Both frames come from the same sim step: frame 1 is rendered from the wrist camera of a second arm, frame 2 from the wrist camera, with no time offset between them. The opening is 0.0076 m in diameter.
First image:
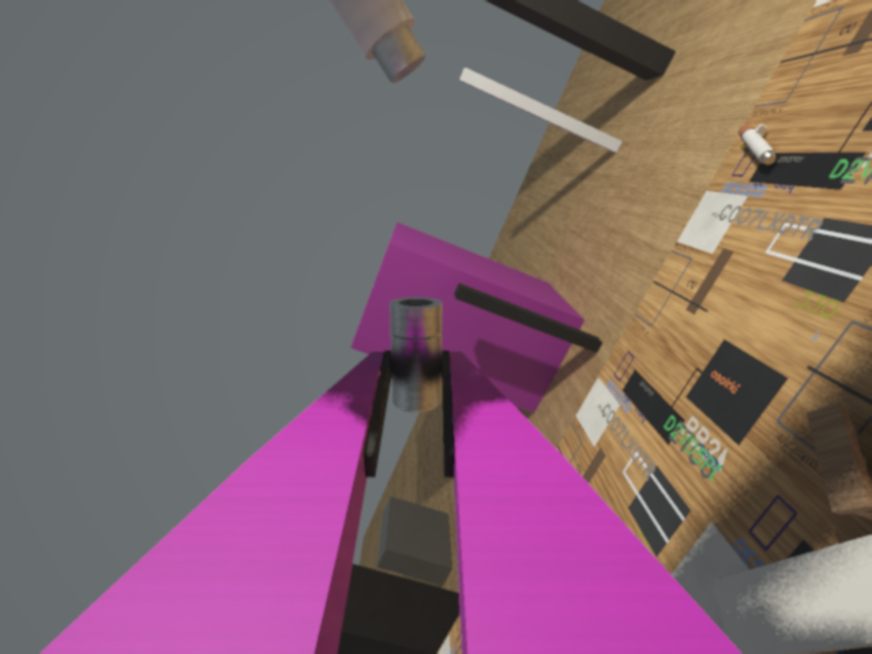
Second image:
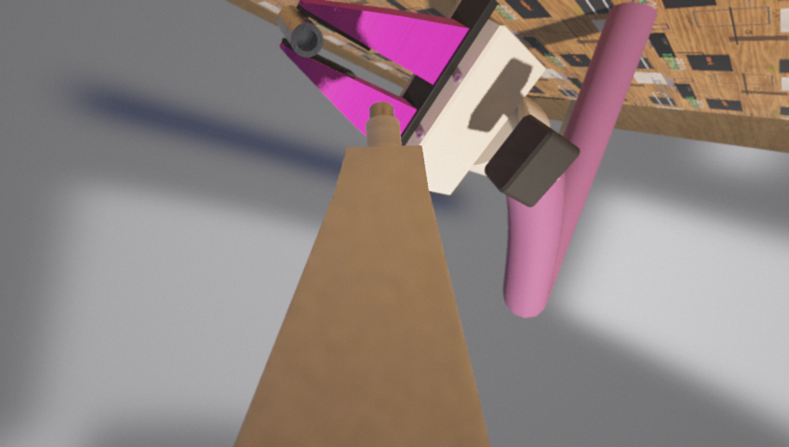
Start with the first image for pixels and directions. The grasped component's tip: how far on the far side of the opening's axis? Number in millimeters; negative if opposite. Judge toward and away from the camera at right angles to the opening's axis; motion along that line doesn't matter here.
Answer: -12.6

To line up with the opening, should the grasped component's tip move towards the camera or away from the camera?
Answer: away

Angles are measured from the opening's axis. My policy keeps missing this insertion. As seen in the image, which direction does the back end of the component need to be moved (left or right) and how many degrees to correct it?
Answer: Right, 34 degrees
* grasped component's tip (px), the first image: [408, 70]
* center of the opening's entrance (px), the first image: [415, 302]
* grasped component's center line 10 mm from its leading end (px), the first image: [373, 13]
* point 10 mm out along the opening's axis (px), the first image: [415, 257]
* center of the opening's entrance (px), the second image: [307, 40]
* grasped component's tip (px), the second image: [381, 108]
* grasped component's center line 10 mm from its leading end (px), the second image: [383, 138]
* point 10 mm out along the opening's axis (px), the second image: [314, 50]
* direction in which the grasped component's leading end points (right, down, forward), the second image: [-0.07, -0.95, 0.31]
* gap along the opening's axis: 43.2 mm
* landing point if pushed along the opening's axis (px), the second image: [337, 57]
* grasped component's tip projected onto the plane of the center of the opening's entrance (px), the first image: [412, 316]

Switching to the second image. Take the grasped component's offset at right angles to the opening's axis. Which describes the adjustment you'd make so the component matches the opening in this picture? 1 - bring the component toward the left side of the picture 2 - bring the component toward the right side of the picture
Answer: 1

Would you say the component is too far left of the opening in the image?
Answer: No
